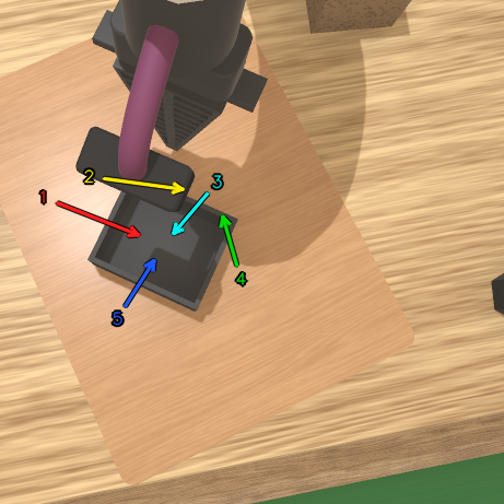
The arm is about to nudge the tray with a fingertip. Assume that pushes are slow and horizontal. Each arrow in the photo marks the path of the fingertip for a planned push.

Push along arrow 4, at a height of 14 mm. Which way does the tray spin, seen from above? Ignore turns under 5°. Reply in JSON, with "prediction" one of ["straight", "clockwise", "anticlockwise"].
{"prediction": "anticlockwise"}
